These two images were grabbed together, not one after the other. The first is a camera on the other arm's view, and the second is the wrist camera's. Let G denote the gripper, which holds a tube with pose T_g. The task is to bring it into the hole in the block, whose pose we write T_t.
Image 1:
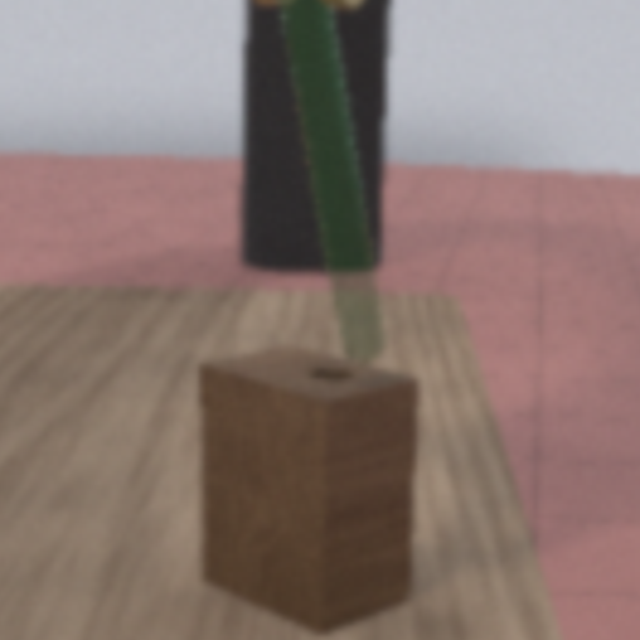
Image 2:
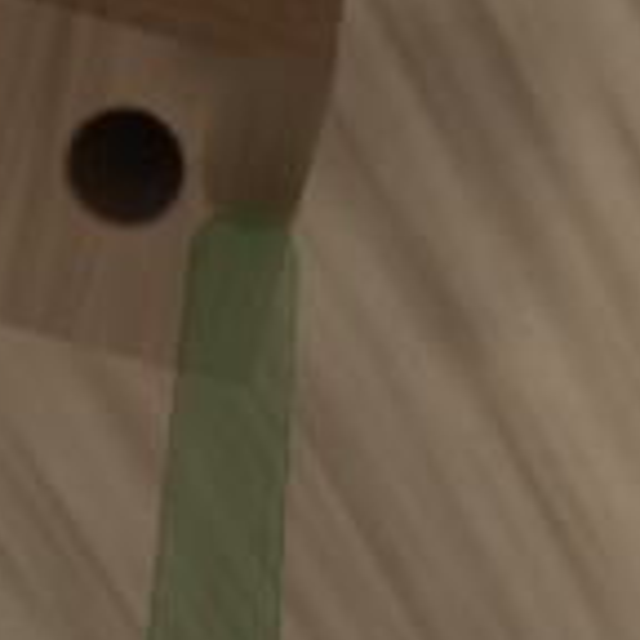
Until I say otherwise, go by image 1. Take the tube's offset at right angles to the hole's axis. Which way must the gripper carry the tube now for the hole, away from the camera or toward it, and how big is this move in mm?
Away from the camera, 7.6 mm.
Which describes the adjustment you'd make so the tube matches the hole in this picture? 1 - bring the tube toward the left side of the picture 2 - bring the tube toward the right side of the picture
1
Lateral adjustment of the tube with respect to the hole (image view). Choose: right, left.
Left
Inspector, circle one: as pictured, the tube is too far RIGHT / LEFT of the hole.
Right
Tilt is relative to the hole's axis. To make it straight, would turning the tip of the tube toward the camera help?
Yes
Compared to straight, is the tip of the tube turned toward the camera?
No
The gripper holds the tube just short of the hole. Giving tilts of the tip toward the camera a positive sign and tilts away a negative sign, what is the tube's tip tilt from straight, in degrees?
-19°
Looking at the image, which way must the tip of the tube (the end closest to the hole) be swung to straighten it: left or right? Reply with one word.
left
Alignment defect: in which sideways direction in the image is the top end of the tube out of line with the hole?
Left
